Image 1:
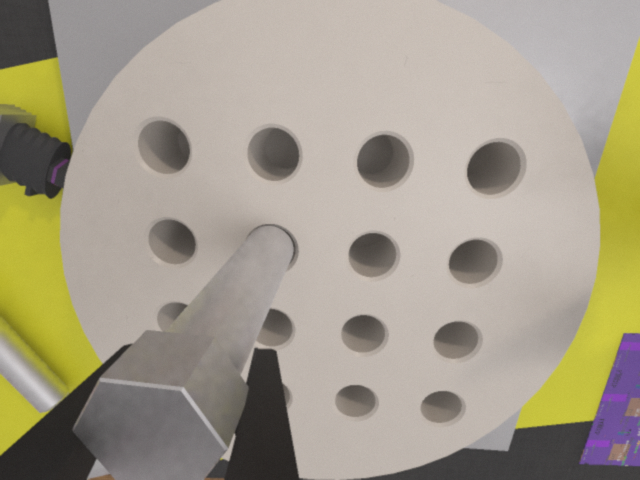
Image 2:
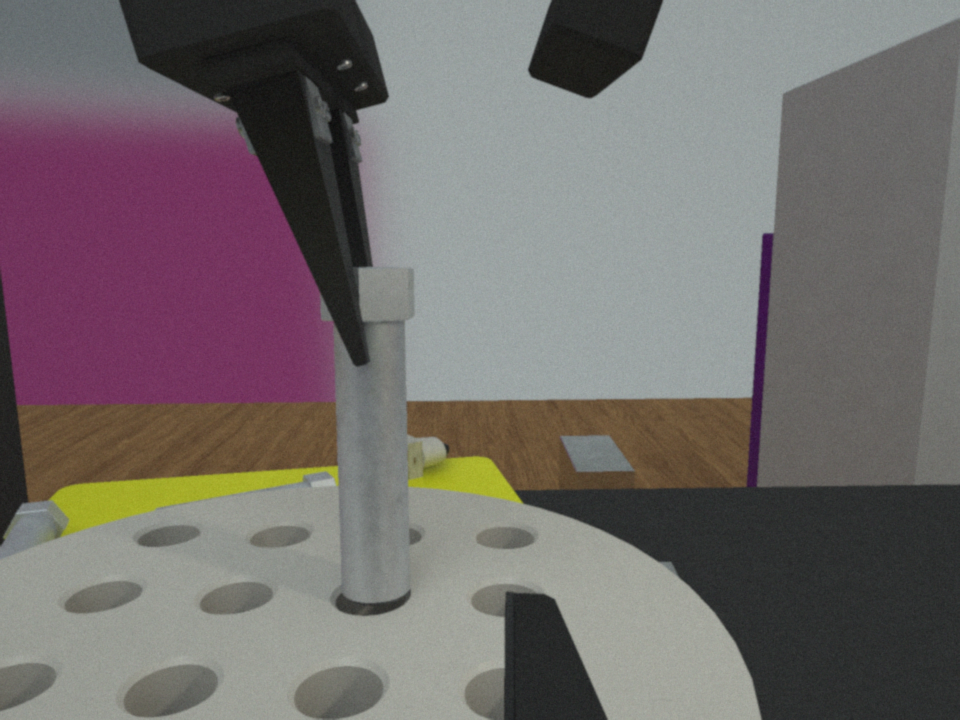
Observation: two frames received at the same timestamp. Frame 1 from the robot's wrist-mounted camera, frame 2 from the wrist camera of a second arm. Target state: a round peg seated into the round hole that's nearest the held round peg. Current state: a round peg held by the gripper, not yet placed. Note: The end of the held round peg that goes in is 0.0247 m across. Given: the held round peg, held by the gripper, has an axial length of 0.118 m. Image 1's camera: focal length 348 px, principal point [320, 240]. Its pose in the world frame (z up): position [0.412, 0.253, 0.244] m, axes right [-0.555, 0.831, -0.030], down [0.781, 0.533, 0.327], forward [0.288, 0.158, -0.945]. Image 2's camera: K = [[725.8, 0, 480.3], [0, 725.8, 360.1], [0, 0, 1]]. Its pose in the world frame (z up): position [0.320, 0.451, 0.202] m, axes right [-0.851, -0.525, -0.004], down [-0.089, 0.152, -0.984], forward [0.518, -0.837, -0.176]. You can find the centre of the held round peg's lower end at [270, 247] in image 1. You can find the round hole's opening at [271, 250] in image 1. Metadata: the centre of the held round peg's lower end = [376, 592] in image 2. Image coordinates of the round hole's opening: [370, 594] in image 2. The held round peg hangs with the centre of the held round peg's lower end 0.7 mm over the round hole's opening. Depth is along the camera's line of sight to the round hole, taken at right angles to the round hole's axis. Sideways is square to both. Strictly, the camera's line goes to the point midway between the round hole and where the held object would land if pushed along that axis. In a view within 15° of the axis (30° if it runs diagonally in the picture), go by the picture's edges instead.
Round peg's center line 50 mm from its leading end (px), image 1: [243, 291]
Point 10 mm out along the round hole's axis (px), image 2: [370, 569]
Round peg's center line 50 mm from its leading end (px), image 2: [372, 458]
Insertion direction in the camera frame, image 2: [0.00, 0.98, 0.18]
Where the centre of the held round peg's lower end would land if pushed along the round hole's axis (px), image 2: [376, 594]
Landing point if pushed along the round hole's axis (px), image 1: [271, 246]

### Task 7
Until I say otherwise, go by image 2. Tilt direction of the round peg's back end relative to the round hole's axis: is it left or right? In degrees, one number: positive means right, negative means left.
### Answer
0.4

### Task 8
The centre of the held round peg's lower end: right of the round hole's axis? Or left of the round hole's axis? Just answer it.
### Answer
Right

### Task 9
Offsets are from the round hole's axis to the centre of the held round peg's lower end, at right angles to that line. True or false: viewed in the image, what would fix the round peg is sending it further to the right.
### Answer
False

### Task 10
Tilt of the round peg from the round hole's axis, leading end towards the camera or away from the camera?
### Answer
Towards

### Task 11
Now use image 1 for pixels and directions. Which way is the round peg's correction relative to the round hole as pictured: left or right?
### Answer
Right

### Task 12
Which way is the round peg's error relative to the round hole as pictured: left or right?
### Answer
Left
